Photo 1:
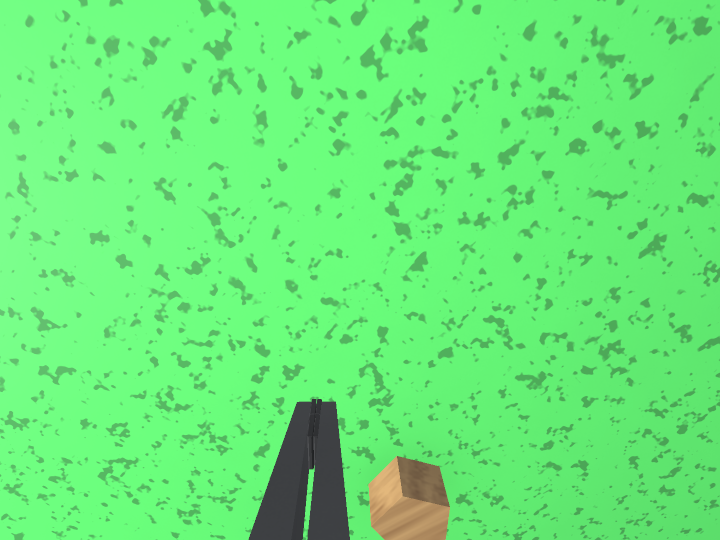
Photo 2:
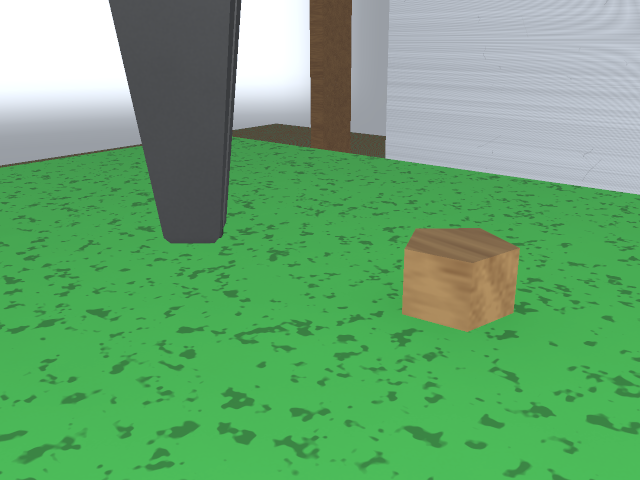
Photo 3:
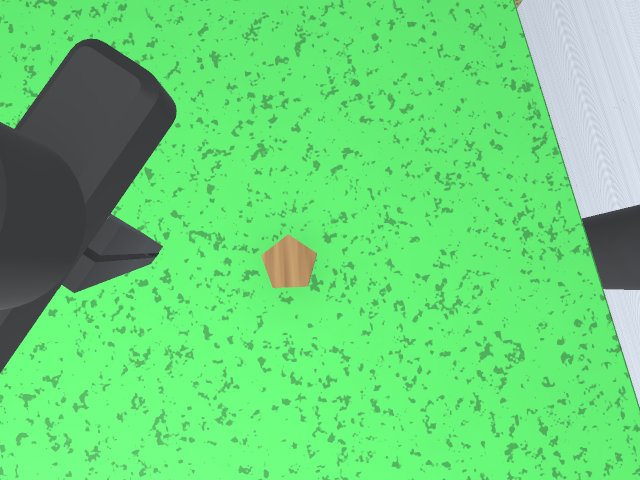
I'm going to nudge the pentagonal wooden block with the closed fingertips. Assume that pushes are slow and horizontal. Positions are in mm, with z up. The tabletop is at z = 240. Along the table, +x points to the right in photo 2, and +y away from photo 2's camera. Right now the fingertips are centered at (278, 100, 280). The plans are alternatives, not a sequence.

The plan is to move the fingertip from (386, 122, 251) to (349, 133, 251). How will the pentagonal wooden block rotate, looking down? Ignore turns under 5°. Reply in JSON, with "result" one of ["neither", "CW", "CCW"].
{"result": "CW"}

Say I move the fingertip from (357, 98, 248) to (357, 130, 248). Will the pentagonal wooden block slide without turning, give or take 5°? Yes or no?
Yes

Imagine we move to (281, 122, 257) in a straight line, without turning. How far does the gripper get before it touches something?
All the way
